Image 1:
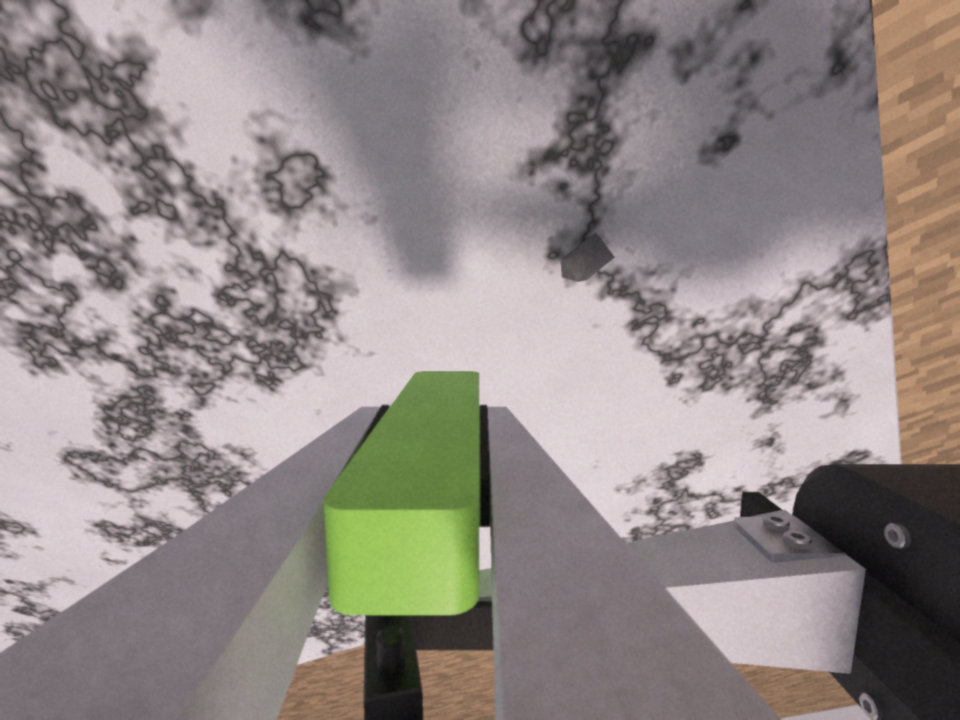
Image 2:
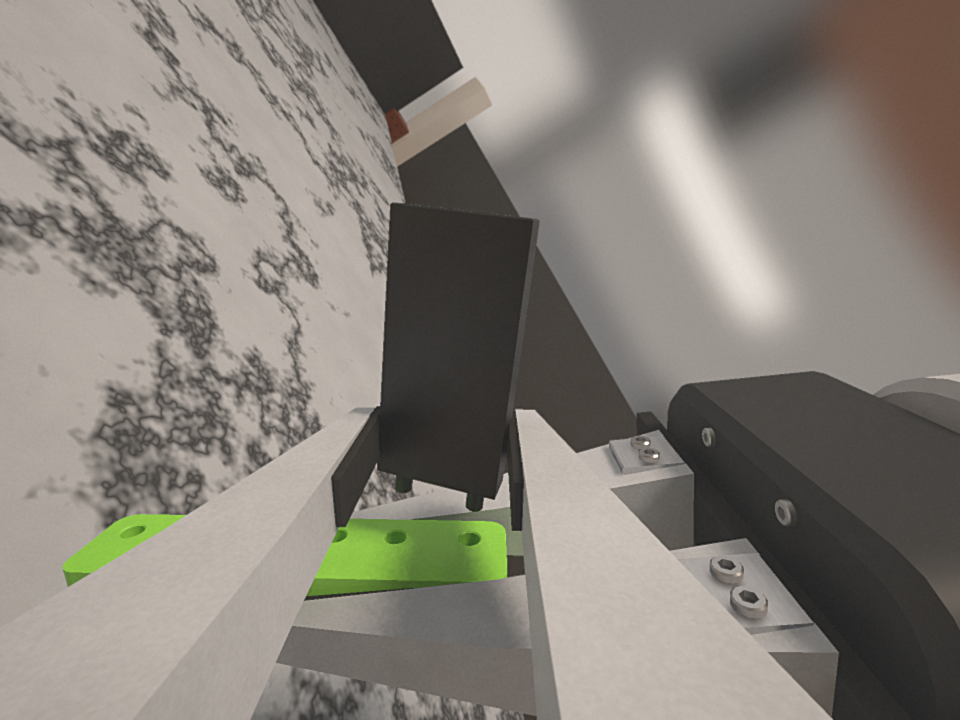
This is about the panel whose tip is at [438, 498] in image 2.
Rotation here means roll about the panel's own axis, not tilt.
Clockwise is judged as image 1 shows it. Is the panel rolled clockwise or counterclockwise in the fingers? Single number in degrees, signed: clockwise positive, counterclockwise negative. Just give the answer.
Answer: -13
